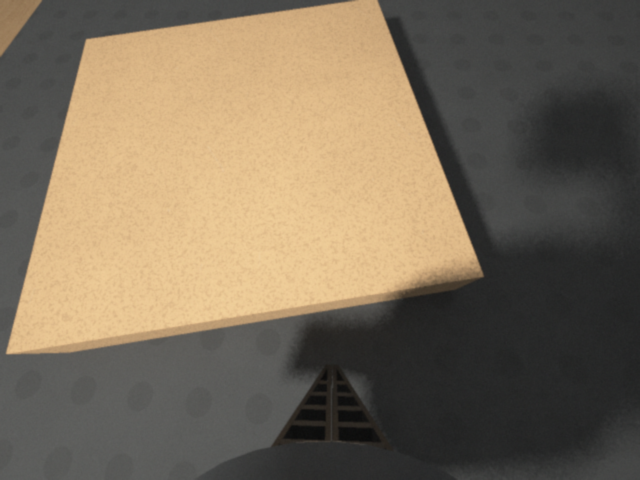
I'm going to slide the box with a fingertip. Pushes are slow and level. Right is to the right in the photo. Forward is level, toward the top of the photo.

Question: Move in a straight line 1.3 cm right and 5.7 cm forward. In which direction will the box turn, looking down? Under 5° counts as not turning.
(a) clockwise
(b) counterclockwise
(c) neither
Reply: b
